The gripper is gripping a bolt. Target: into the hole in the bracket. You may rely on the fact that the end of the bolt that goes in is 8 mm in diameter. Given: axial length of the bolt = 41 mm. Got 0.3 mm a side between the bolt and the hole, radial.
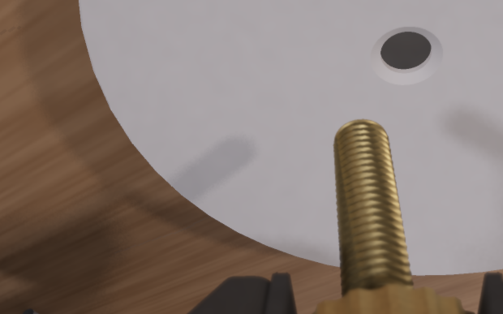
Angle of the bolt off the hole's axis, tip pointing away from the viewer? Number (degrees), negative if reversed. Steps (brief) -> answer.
If it were straight, the bolt would be seen about 47° from end-on
It's seen about 37° from end-on
Its rear end leans 47 - 37 = 10° toward the viewer, so its tip points away from the viewer
Answer: +10
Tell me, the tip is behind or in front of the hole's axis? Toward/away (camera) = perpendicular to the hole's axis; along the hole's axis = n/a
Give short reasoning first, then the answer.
Tip at (360,140), hole at (406,57)
Gap along the axis ≈ 20.4 mm
Pushed straight in, it lands at (356,48)
Its miss has a component of 13.7 px toward the viewer
Scale that way ≈ 4.87 px/mm
Offset = 13.7 / 4.87 = 2.8 mm
Answer: In front
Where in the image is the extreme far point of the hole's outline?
(407,77)
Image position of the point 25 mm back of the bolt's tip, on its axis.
(376,277)
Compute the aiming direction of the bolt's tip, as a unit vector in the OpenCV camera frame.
[-0.09, -0.68, 0.73]
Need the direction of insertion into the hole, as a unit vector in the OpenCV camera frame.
[-0.05, -0.80, 0.60]
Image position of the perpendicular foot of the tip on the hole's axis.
(418,148)
